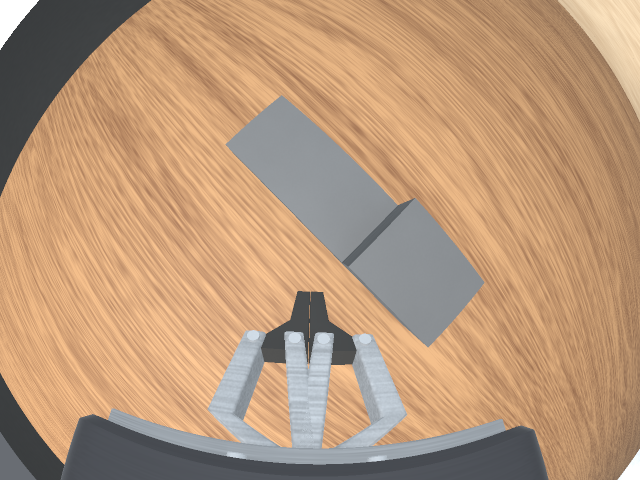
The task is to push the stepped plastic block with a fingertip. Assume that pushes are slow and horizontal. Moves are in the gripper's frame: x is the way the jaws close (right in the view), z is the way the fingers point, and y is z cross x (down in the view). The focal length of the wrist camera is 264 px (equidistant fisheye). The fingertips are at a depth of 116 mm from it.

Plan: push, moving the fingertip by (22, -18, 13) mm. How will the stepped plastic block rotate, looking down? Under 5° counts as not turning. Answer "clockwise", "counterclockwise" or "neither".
neither
